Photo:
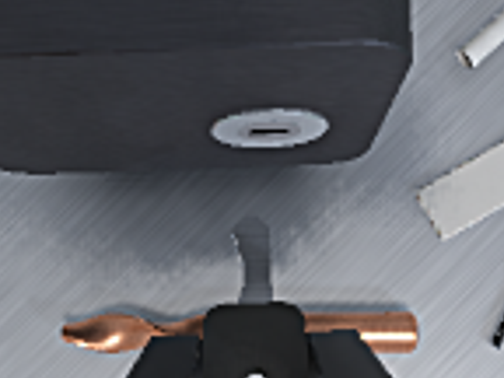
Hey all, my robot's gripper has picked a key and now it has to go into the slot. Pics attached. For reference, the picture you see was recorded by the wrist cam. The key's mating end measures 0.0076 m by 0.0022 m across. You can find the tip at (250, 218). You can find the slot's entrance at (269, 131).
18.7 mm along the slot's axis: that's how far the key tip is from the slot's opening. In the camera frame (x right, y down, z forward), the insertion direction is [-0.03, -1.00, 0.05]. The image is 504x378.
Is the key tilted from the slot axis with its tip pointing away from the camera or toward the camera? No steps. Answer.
Away
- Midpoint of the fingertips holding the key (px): (255, 367)
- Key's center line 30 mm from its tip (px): (254, 350)
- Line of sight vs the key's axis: 56°
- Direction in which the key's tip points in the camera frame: [-0.02, -0.90, 0.44]
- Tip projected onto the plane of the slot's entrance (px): (247, 128)
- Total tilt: 23°
